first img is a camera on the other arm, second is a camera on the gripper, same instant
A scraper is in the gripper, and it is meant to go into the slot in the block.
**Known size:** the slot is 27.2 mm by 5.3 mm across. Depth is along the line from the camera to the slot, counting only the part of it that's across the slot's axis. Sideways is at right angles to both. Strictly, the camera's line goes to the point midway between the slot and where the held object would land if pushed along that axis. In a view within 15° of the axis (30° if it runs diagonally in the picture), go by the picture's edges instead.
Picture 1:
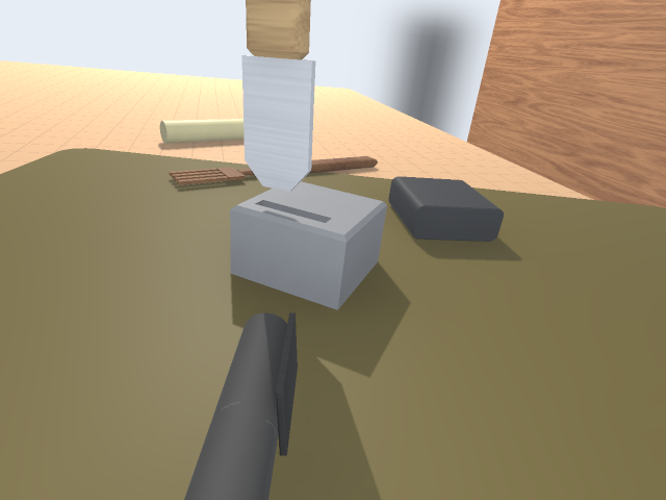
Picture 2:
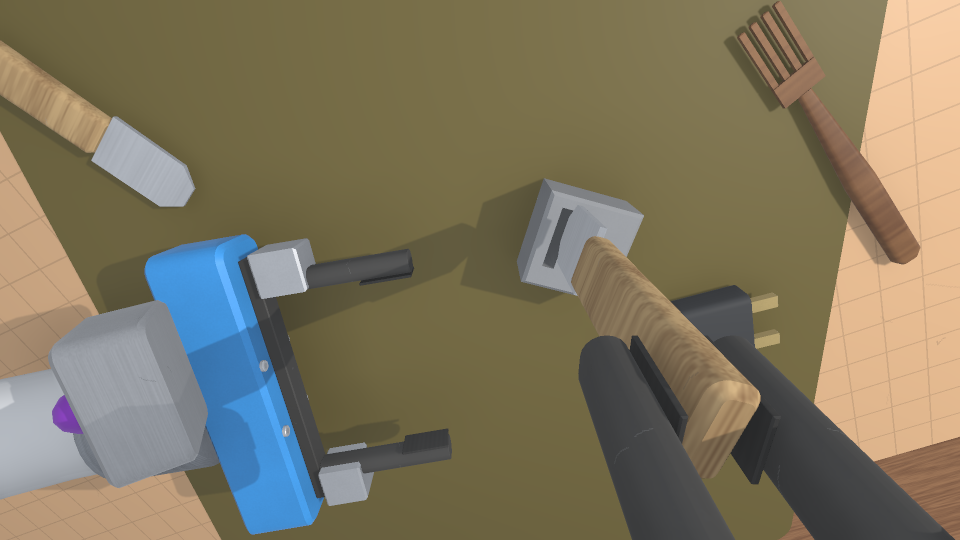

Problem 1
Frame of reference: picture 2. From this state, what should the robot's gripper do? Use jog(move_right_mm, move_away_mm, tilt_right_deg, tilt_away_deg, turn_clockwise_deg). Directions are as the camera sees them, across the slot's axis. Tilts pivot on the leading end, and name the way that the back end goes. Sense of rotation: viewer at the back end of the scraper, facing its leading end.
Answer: jog(-4.8, 4.5, -2, 2, -1)
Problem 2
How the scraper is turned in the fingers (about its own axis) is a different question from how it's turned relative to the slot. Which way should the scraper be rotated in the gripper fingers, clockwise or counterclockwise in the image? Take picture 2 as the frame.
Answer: Counterclockwise
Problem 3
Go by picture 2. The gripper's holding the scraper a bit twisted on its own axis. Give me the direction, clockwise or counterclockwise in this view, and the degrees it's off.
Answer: Clockwise, 16°
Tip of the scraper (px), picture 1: (277, 188)
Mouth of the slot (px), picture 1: (292, 210)
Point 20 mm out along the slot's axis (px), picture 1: (296, 152)
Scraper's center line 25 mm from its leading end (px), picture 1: (277, 111)
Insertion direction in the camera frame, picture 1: [-0.10, 0.89, 0.44]
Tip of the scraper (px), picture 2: (566, 229)
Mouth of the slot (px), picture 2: (557, 239)
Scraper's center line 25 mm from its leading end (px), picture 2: (579, 248)
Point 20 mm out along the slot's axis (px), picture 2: (566, 255)
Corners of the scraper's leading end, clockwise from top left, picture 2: (569, 217), (571, 217), (563, 241), (560, 241)
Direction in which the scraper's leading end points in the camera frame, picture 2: [-0.01, -0.35, 0.94]
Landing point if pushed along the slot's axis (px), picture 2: (563, 224)
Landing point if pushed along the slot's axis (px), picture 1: (276, 206)
